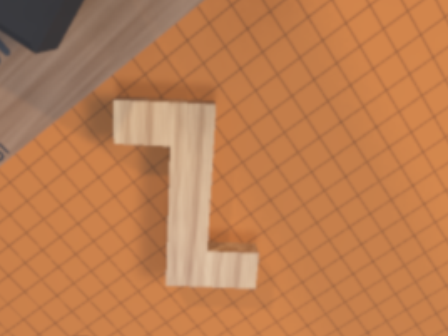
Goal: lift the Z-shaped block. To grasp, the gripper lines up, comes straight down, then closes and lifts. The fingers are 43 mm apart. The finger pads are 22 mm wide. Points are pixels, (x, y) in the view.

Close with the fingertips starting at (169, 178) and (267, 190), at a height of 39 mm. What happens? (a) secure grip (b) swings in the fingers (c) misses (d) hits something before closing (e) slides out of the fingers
c
